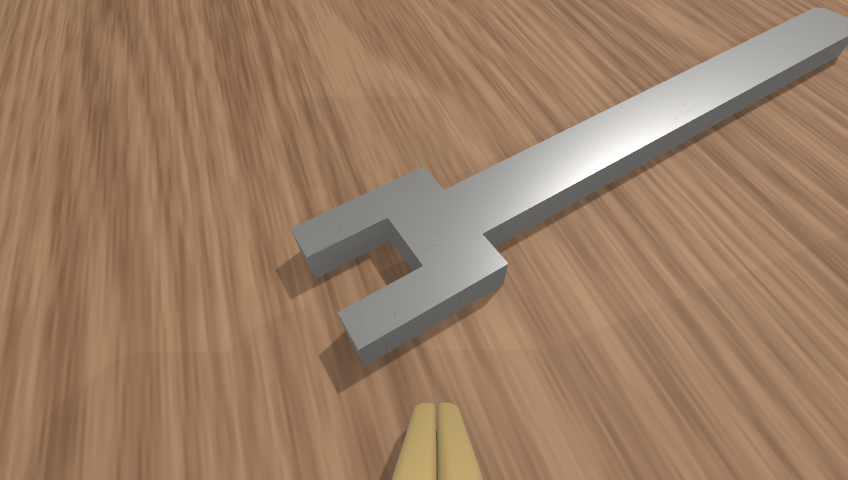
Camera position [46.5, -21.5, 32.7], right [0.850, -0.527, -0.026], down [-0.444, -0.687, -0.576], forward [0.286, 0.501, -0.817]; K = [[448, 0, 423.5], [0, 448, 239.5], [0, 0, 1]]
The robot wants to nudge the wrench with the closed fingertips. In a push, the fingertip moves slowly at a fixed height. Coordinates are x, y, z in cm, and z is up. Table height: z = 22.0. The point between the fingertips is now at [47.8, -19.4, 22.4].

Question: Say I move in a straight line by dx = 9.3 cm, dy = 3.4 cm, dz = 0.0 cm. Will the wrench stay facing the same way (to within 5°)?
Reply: Yes.

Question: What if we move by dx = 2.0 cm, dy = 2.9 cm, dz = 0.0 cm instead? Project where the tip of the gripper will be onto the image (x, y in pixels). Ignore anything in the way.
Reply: [439, 277]

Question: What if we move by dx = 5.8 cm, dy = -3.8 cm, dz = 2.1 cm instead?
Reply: [829, 395]
